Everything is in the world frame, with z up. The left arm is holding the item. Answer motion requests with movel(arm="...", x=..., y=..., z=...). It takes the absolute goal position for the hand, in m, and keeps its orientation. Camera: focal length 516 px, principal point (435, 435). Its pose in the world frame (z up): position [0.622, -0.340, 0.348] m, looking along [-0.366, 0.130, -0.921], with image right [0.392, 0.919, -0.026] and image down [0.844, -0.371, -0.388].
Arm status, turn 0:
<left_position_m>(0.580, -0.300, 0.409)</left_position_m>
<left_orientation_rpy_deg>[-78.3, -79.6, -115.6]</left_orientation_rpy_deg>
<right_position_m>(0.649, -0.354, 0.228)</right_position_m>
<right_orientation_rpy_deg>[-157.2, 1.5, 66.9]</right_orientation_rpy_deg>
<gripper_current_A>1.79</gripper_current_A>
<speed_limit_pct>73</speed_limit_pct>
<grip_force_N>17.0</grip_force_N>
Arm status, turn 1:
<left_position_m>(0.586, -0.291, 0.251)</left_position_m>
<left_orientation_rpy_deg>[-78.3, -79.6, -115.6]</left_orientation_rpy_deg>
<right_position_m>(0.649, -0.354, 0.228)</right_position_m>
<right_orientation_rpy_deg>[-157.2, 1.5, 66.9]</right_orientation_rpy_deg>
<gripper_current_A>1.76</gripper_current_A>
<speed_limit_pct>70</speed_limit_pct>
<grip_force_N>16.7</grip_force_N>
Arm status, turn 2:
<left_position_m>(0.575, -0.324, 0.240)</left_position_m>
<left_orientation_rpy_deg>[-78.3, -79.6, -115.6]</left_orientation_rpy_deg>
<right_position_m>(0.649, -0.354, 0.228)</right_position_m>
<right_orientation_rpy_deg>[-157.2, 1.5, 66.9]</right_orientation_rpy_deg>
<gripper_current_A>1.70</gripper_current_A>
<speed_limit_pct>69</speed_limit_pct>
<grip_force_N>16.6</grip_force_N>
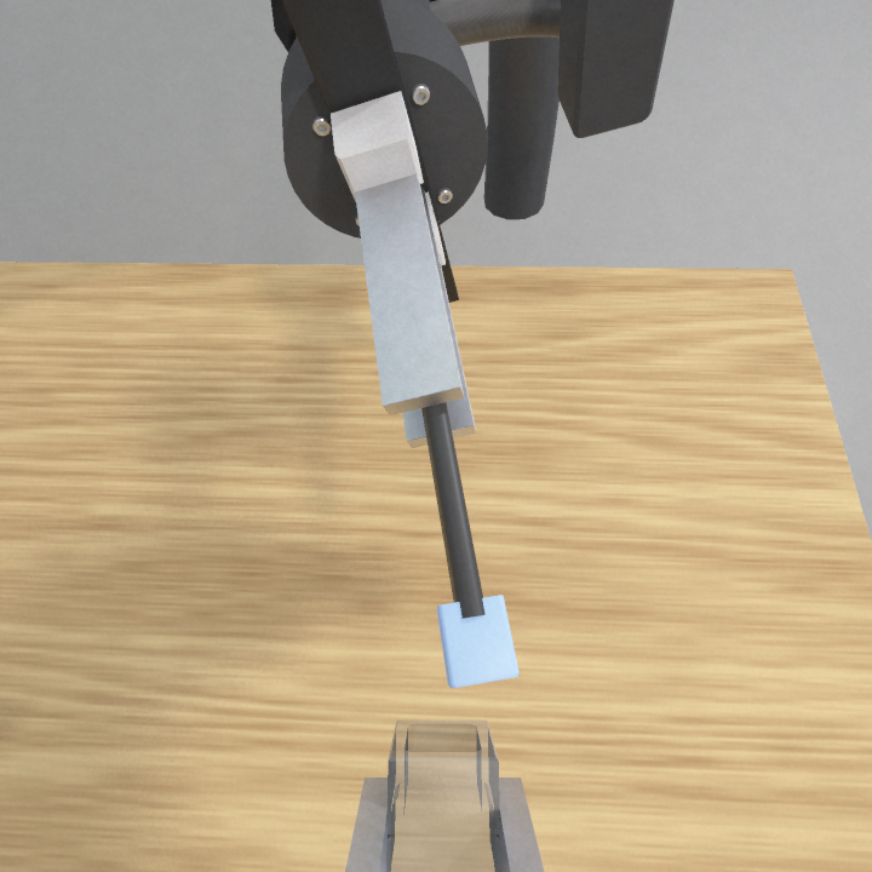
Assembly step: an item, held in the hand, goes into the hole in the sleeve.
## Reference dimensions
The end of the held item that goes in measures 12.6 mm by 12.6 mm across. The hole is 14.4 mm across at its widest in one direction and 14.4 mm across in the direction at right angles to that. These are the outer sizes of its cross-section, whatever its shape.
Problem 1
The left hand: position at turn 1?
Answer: (0.586, -0.291, 0.251)

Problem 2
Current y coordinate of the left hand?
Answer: -0.324

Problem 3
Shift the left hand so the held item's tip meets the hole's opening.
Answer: movel(arm="left", x=0.582, y=-0.335, z=0.229)
